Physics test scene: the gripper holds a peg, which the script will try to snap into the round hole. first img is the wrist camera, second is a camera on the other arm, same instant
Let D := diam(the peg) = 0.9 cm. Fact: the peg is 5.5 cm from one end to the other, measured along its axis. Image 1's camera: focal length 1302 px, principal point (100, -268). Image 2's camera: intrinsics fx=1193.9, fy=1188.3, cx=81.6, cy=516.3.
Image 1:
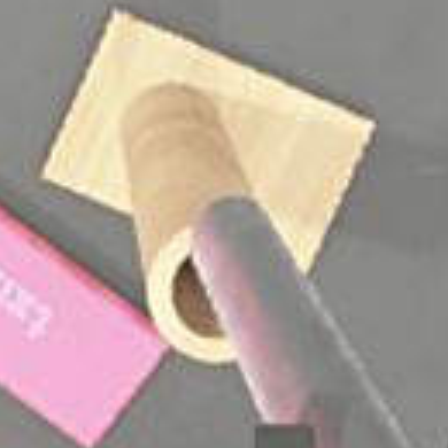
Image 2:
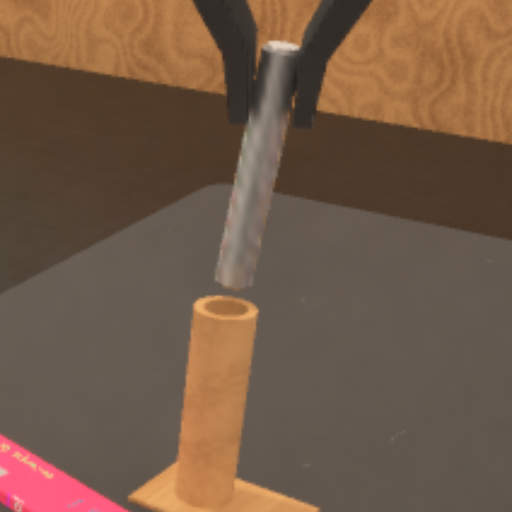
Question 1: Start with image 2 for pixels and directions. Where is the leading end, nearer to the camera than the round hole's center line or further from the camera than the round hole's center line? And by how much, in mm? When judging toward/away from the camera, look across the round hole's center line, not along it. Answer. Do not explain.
7 mm further

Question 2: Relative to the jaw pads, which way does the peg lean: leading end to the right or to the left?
Left

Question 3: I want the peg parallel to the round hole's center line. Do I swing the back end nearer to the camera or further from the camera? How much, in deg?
2 degrees further

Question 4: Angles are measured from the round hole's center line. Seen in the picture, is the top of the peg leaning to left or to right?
right

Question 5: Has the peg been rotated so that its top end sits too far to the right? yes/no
yes
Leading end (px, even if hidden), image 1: (229, 234)
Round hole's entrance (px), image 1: (219, 290)
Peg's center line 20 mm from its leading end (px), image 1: (281, 334)
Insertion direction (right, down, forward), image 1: [-0.05, -0.02, 1.00]
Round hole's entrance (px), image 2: (225, 307)
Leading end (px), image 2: (232, 284)
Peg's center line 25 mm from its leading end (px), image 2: (254, 182)
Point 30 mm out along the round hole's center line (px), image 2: (241, 181)
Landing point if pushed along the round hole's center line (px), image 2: (231, 297)
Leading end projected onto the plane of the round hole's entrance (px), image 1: (225, 222)

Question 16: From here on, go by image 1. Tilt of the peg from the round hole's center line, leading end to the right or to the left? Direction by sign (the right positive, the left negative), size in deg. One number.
-4

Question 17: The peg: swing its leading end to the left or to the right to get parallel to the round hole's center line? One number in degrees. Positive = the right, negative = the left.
4
